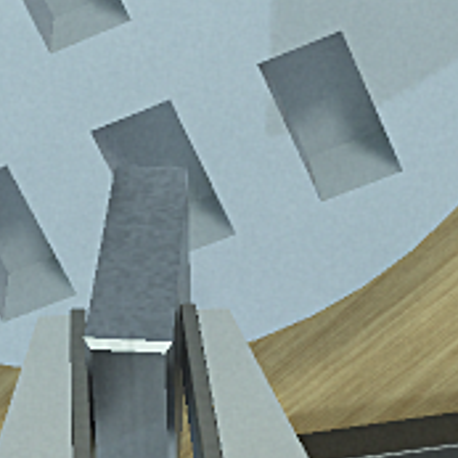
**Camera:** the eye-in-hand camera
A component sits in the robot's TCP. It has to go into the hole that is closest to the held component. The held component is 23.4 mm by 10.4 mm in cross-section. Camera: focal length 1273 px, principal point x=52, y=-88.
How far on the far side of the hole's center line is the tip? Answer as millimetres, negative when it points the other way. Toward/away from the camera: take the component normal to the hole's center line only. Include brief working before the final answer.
Tip at x=154, y=232, hole at x=164, y=183
Gap along the axis ≈ 21.5 mm
Pushed straight in, it lands at x=149, y=158
Its miss has a component of 25.4 px closer to the camera
Scale that way ≈ 5.42 px/mm
Offset = 25.4 / 5.42 = 4.7 mm
Answer: -4.7
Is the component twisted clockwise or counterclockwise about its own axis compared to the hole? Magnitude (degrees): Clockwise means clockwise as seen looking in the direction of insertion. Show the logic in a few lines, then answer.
Across its tip, its midline runs from x=124, y=231 to x=183, y=233
Matched to the hole, that would run from x=127, y=240 to x=181, y=223
So it's rolled about 22° clockwise
Answer: 22° clockwise
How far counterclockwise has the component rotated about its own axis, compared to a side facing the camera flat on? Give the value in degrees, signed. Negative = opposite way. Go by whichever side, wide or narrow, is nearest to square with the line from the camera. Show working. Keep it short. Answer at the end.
Across its tip, its midline runs from x=124, y=231 to x=183, y=233
Square to the camera, that would run from x=124, y=227 to x=183, y=236
So it's rolled about 7° counterclockwise
Answer: 7
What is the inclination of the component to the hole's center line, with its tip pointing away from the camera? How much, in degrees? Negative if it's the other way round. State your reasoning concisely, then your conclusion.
Tip at x=154, y=232
30 mm back along its center line: x=137, y=374
If it were straight, that would be at x=162, y=366
The difference has a component of 8.0 px farther from the camera
At about 6.71 px/mm, that's 8.0 / 6.71 = 1.2 mm
Its back end leans asin(1.2 / 30) = 2° that way, so its tip points closer to the camera
Answer: -2
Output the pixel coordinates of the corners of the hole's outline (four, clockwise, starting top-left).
x=90, y=131, x=169, y=99, x=236, y=234, x=158, y=263
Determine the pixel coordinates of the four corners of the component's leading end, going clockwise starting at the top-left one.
x=122, y=167, x=182, y=169, x=185, y=294, x=127, y=292
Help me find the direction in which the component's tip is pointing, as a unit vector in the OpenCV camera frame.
[0.14, -0.36, 0.92]
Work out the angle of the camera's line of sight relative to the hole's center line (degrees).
31
